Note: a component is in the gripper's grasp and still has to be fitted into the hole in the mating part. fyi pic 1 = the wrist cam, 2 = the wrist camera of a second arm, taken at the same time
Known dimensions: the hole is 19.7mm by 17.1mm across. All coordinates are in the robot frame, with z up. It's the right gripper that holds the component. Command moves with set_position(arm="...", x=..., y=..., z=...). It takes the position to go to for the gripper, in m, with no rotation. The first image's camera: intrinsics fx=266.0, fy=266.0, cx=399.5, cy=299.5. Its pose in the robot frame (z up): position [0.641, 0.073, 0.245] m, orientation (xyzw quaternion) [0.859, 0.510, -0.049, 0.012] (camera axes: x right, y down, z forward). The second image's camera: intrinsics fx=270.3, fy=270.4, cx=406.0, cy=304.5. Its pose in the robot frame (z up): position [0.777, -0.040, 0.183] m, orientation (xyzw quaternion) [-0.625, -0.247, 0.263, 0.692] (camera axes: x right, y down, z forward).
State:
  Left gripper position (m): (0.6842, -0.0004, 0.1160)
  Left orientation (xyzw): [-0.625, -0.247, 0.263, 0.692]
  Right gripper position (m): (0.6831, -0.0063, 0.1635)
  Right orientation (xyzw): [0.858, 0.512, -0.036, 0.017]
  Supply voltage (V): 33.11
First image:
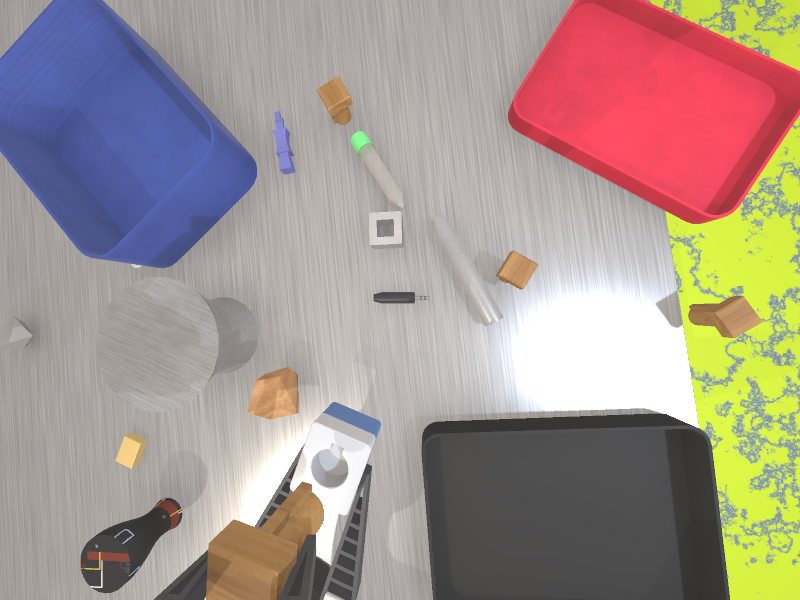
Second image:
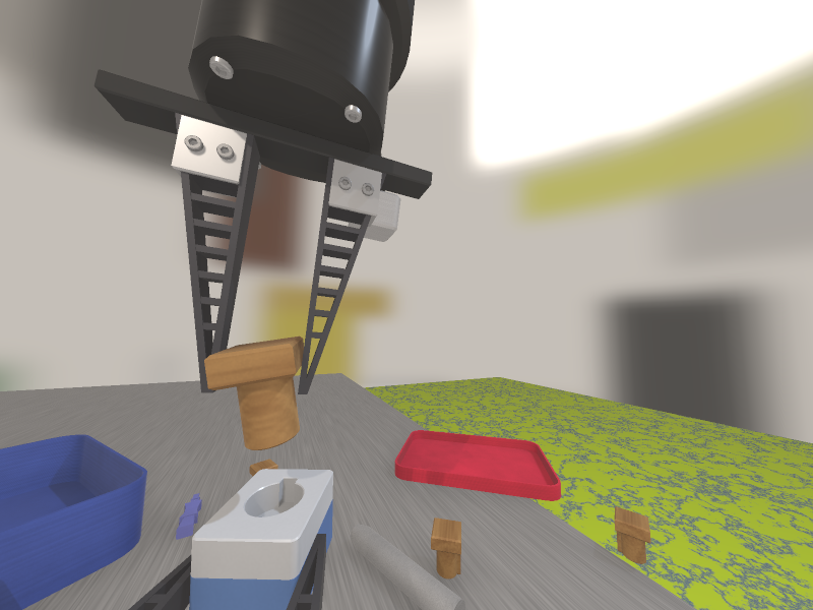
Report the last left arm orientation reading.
[-0.625, -0.247, 0.263, 0.692]

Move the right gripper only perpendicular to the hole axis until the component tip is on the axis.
set_position(arm="right", x=0.6816, y=-0.0046, z=0.1636)
